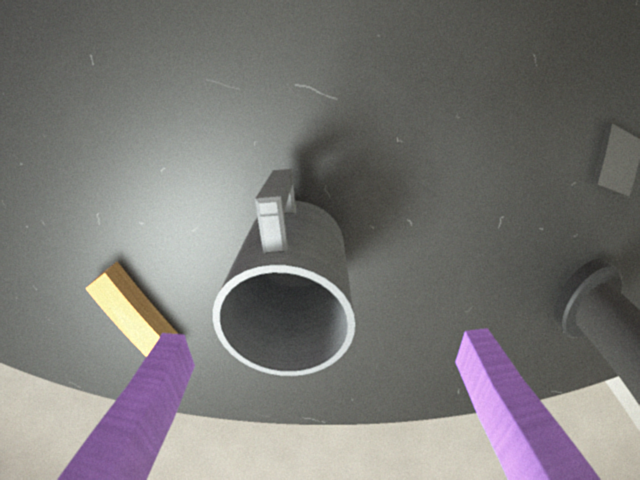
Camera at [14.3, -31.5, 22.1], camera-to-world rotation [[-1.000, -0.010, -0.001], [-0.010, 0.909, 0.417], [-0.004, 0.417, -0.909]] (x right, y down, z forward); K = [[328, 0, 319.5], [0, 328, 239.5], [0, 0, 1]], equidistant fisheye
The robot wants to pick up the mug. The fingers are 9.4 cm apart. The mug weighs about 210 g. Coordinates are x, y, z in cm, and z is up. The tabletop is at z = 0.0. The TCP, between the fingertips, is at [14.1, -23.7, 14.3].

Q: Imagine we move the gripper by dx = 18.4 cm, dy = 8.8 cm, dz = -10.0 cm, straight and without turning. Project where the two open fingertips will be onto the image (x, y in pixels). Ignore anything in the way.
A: [67, 322] and [149, 333]

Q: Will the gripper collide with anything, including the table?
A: Yes.

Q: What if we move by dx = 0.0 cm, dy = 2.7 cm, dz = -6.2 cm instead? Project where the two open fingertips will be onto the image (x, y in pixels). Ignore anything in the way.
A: [236, 308] and [409, 306]

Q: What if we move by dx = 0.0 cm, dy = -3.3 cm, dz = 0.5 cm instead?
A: [162, 279] and [491, 274]

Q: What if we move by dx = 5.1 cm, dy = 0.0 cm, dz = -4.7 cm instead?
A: [129, 277] and [315, 279]

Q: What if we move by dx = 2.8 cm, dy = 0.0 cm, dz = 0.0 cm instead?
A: [124, 342] and [383, 352]

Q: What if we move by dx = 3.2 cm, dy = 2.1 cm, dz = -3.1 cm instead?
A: [158, 332] and [357, 337]

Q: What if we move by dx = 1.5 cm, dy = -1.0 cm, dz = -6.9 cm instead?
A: [203, 241] and [388, 239]
